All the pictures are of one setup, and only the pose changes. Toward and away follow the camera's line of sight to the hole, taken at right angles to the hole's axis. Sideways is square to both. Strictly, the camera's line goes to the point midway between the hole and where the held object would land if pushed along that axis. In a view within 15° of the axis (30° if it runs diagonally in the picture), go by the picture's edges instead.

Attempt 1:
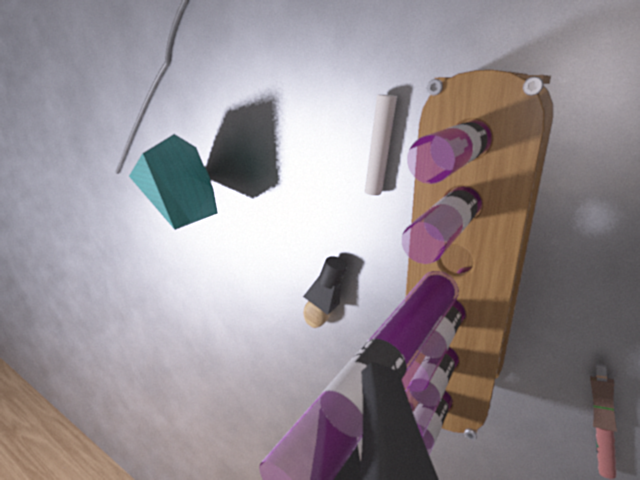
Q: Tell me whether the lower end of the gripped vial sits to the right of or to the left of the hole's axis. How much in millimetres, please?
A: right, 2.4 mm
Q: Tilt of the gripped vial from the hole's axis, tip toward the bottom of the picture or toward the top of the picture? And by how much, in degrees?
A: up, 5°
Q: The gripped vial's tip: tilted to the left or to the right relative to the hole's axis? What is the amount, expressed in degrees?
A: right, 3°
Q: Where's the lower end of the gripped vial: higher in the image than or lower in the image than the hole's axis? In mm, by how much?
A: higher, 2.4 mm
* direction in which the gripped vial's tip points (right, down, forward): [0.59, -0.39, 0.71]

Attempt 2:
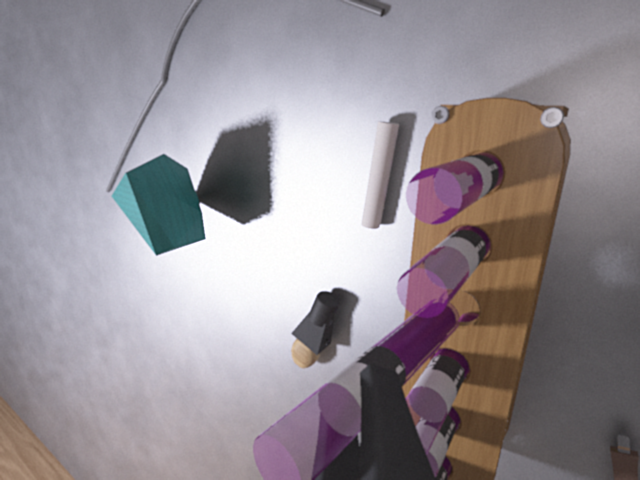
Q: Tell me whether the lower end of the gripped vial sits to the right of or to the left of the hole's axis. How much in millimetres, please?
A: left, 4.0 mm
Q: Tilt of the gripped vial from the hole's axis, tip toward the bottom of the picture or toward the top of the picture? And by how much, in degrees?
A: down, 2°
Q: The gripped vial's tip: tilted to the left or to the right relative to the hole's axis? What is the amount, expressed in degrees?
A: right, 5°
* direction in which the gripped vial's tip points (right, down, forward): [0.62, -0.20, 0.75]

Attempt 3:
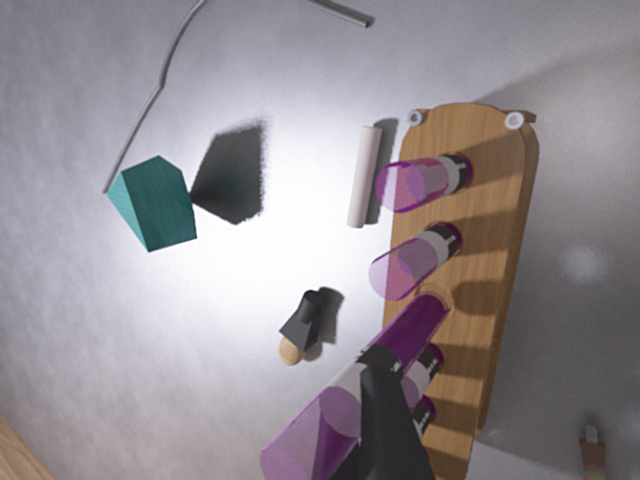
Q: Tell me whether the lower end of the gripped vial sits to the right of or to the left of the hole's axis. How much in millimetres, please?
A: right, 1.9 mm
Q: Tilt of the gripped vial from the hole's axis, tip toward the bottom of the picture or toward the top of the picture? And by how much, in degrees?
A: up, 2°
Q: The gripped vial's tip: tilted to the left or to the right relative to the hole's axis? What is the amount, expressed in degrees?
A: 0°
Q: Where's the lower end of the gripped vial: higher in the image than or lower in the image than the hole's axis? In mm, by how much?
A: higher, 1.7 mm
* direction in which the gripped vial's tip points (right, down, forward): [0.56, -0.25, 0.79]

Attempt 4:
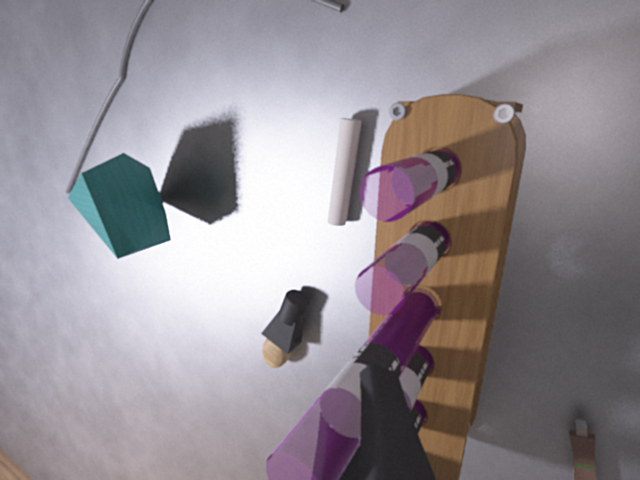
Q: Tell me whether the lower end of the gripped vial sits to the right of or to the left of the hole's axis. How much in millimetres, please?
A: left, 0.1 mm
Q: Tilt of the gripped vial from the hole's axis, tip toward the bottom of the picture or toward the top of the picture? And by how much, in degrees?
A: 0°
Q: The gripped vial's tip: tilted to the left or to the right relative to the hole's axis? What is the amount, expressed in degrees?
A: 0°
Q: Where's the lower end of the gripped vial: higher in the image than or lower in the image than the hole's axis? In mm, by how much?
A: 0.0 mm
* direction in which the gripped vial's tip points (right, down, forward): [0.50, -0.27, 0.82]

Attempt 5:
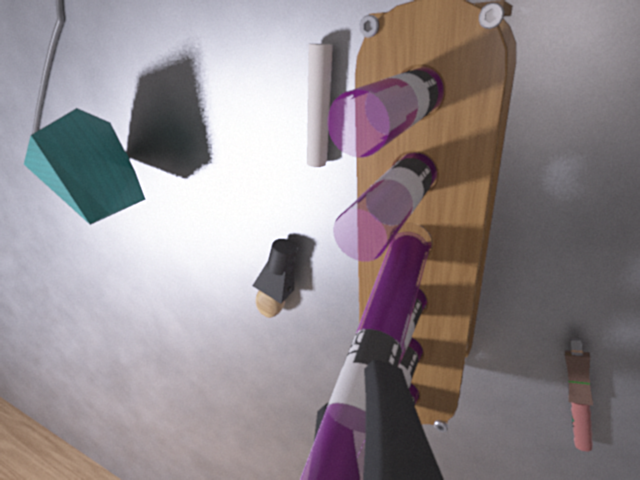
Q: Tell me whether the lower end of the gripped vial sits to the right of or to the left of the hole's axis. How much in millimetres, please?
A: right, 0.3 mm
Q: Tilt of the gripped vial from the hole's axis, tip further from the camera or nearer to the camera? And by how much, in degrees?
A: nearer, 11°
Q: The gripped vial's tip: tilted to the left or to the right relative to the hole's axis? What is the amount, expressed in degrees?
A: left, 9°
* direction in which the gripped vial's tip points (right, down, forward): [0.37, -0.64, 0.68]

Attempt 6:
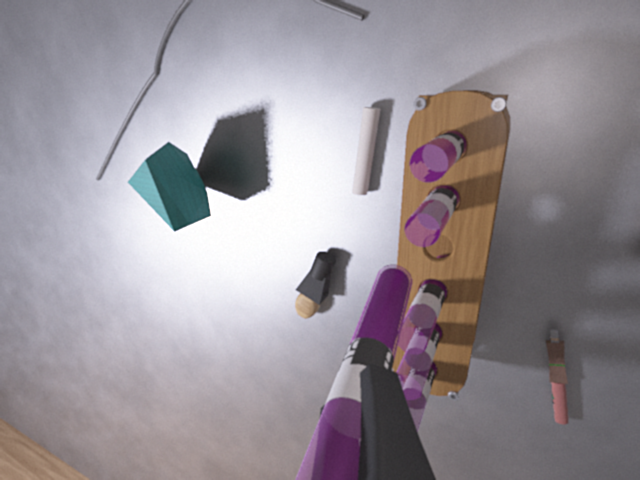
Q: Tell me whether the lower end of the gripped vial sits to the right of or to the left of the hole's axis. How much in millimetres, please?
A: left, 9.0 mm
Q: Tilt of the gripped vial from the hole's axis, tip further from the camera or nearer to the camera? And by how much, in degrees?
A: nearer, 2°
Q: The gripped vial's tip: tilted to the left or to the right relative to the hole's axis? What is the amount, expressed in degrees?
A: left, 9°
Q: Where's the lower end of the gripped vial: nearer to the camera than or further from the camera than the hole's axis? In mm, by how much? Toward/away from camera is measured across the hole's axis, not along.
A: nearer, 4.9 mm
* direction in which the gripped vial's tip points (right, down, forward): [0.33, -0.43, 0.84]

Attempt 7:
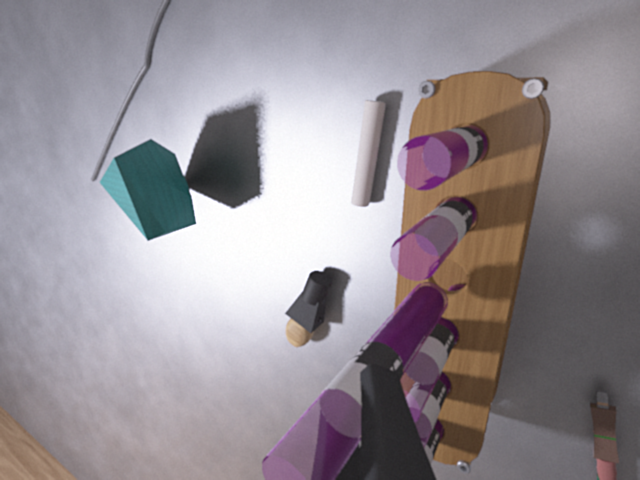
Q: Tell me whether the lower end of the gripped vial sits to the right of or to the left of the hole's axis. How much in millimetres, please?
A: left, 2.5 mm
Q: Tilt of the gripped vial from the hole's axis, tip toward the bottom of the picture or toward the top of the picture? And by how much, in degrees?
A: up, 2°
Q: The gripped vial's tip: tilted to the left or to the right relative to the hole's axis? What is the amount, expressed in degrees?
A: right, 2°
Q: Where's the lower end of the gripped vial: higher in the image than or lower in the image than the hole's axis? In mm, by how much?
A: lower, 3.5 mm
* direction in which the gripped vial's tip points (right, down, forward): [0.55, -0.31, 0.78]

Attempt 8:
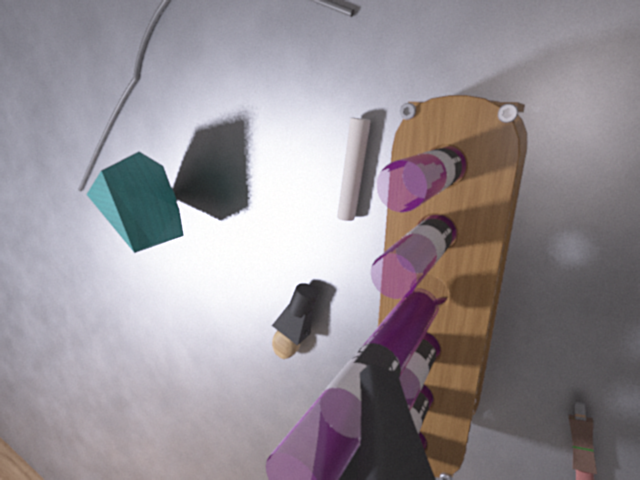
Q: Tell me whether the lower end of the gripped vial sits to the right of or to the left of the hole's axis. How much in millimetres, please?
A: 0.0 mm
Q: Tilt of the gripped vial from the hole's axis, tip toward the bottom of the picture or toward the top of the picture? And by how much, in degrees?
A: 0°
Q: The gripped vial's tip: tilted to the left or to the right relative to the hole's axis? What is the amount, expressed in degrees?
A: 0°
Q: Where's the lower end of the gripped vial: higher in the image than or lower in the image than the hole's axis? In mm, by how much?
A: 0.0 mm
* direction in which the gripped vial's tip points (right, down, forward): [0.50, -0.27, 0.82]
